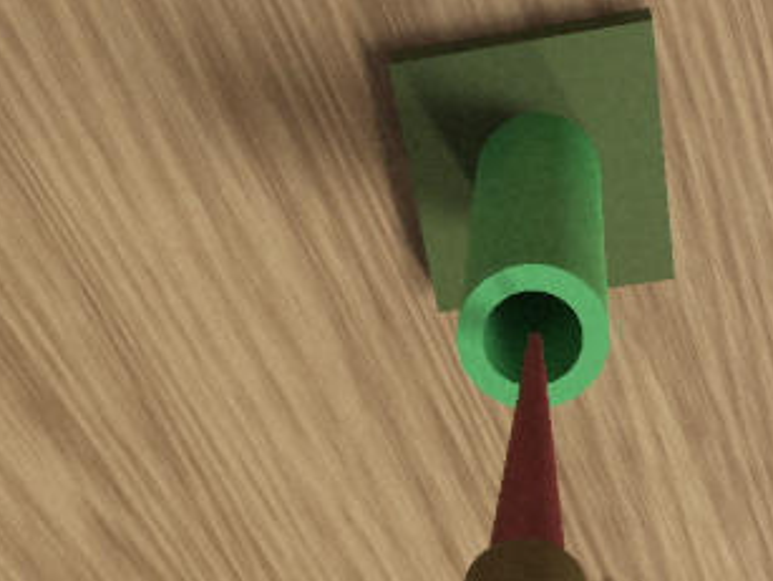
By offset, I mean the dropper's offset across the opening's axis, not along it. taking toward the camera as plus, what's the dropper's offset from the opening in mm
+1 mm
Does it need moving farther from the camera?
Yes.
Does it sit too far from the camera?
No.
